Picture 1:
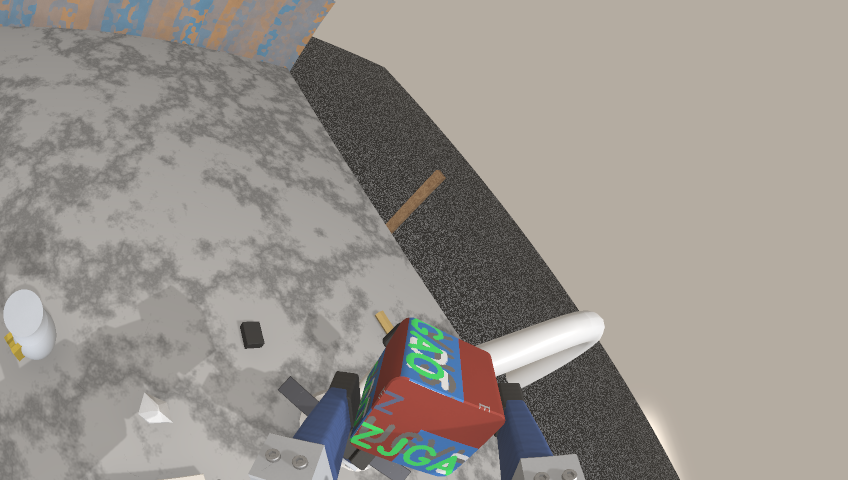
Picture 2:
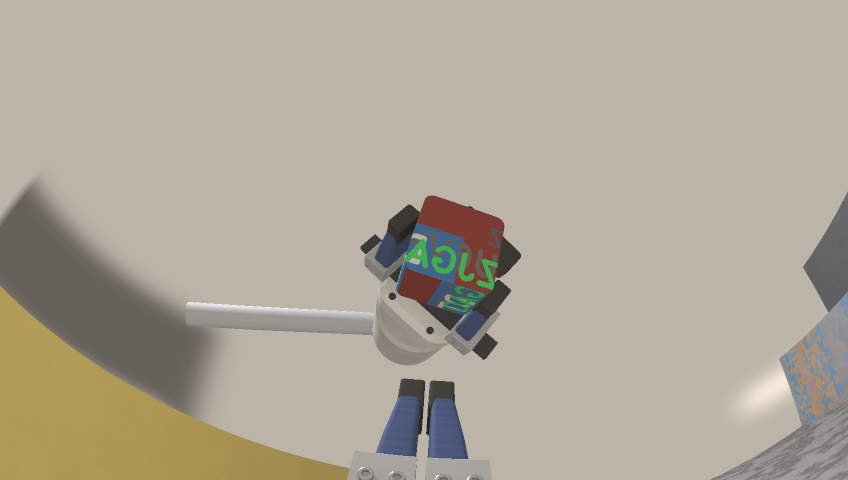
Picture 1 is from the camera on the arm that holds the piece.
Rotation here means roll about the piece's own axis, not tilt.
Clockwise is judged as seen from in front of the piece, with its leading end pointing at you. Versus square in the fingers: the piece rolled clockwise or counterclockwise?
Counterclockwise

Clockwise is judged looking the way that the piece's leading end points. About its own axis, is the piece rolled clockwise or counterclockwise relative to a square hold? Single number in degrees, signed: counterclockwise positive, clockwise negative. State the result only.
-26

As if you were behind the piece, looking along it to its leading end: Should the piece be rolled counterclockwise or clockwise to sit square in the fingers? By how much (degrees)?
Counterclockwise, 26°

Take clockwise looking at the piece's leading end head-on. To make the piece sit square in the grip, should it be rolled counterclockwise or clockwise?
Clockwise
